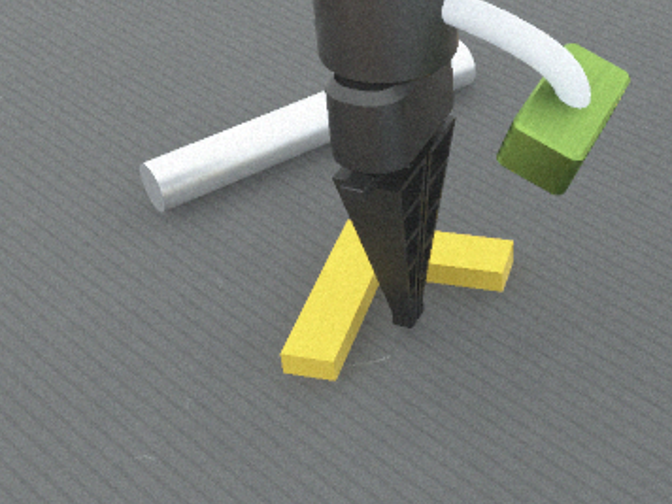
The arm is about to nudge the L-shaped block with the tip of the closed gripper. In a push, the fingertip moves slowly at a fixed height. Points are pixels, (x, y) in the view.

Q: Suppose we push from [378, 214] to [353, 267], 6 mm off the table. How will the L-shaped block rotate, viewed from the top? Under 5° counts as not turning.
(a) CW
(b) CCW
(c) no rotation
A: b
